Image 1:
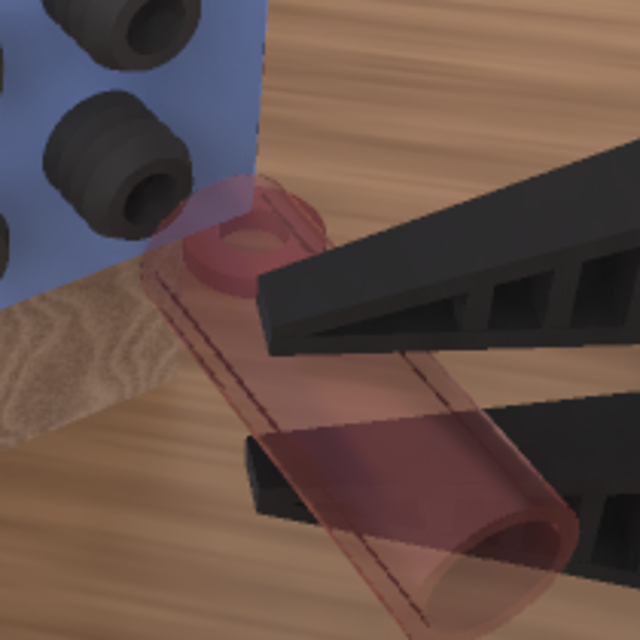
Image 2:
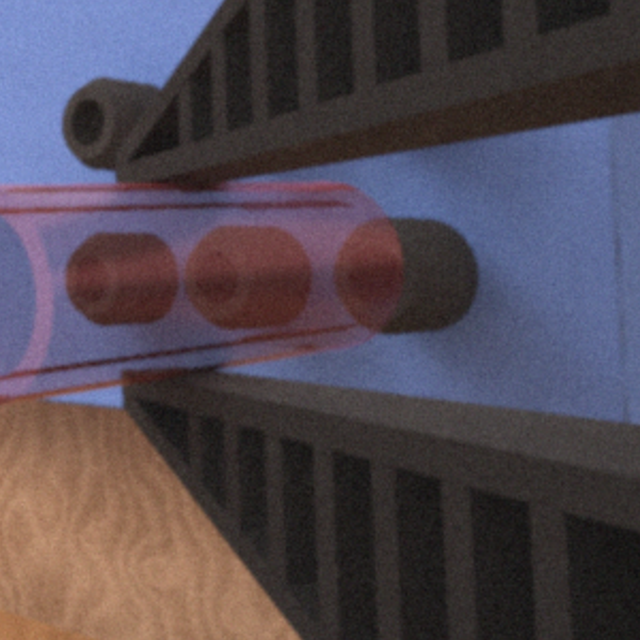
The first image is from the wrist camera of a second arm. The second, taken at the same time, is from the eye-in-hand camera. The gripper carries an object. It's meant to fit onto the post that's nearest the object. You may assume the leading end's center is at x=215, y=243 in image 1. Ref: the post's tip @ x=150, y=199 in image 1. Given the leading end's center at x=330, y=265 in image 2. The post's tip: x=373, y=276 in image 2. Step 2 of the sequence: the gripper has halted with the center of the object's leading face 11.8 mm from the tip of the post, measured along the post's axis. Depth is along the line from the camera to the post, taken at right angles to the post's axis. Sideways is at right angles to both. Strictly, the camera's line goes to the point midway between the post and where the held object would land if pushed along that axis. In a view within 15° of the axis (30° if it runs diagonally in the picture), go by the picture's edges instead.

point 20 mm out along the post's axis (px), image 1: x=245, y=298
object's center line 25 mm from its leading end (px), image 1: x=335, y=387
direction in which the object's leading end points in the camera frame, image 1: [-0.41, -0.61, 0.67]
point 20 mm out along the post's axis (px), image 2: x=281, y=278
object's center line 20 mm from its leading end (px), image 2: x=219, y=274
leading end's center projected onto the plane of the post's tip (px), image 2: x=382, y=264
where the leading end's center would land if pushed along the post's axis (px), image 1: x=160, y=187
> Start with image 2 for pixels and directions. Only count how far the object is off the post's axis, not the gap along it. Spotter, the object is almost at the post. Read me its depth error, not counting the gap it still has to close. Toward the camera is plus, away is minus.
+1.3 mm
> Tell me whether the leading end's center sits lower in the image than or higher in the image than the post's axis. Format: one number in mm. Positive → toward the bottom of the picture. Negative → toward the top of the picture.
-1.4
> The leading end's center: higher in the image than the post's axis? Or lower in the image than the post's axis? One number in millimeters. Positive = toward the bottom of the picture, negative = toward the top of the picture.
-1.4
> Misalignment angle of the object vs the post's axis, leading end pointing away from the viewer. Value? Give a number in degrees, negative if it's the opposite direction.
-3
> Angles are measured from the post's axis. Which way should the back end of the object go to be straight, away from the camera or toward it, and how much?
Toward the camera, 3 degrees.
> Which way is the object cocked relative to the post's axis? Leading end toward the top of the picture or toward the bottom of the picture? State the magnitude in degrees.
3° up
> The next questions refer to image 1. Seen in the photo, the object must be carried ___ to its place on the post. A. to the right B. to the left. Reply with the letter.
B
